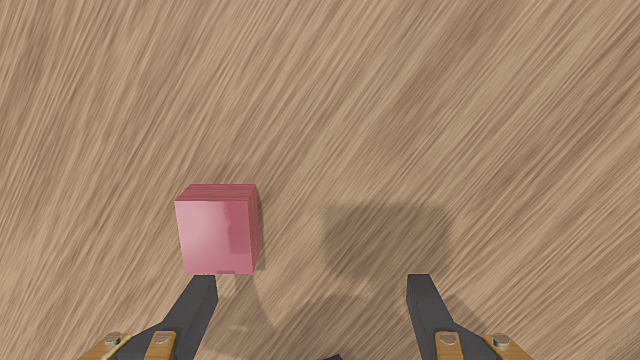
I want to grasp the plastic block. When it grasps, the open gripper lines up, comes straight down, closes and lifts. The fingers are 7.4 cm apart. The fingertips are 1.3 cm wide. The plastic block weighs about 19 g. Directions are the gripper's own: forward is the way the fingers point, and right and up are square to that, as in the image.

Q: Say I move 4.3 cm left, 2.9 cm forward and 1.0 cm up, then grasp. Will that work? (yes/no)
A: yes

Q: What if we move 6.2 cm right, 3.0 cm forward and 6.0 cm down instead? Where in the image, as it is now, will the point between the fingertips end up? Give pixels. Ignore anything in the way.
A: (440, 351)

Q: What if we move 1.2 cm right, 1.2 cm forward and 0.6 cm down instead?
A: (340, 281)

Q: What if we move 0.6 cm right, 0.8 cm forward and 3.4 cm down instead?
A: (328, 343)

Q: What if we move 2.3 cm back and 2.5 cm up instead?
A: (304, 266)
